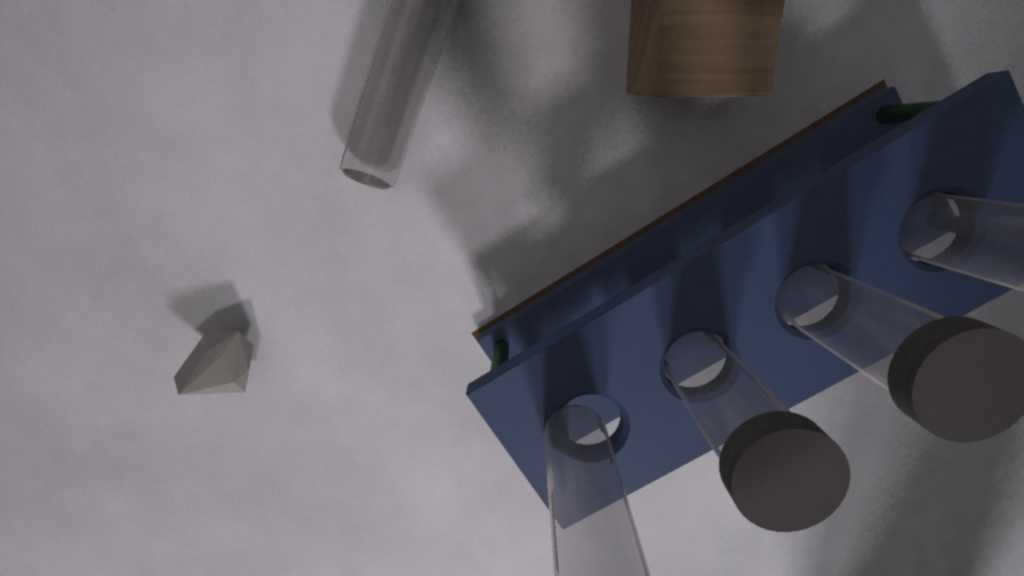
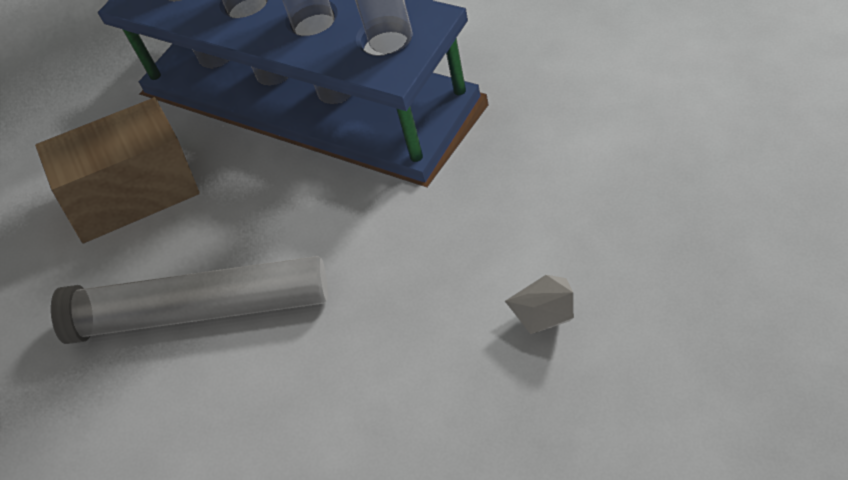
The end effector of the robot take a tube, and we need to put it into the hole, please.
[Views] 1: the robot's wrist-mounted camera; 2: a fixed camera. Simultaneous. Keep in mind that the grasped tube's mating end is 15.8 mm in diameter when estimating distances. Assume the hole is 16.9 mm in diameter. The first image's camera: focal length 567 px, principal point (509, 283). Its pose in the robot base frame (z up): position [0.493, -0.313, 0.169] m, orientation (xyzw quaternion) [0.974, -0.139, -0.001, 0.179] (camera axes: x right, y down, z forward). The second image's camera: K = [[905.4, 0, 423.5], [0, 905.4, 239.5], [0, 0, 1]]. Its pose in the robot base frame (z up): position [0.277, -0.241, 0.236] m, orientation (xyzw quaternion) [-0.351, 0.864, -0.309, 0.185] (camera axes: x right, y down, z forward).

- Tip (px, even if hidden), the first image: (575, 432)
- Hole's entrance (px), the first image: (590, 427)
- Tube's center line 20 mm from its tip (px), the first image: (583, 475)
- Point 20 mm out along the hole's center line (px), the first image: (601, 472)
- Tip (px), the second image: (390, 39)
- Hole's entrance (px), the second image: (383, 35)
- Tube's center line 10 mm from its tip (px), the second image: (384, 17)
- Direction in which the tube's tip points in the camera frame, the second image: [0.18, 0.56, 0.81]
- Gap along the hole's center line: 0 mm
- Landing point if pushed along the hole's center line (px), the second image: (391, 39)
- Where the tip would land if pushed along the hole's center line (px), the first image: (575, 431)
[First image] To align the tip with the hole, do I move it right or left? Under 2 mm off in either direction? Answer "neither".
Right
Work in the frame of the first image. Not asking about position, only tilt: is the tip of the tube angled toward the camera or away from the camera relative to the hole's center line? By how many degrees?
1 degree away
